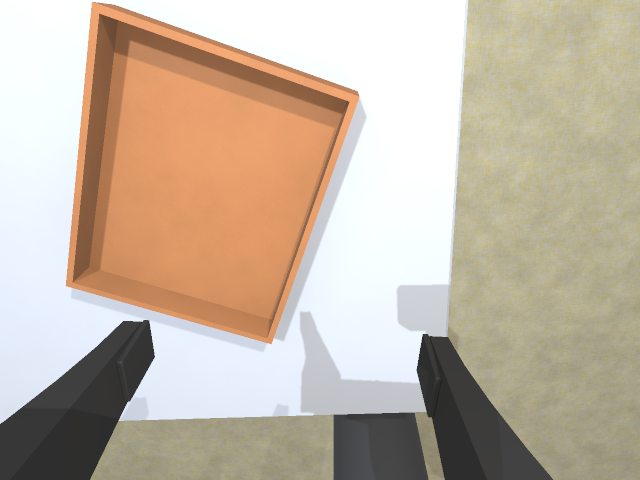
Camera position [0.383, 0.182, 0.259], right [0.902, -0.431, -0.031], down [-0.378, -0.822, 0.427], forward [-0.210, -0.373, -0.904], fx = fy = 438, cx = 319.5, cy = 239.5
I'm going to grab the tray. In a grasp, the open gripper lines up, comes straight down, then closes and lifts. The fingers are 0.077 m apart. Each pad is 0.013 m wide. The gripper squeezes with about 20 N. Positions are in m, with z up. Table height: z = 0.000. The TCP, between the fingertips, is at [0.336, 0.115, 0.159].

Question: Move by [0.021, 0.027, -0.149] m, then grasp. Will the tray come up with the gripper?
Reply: Yes
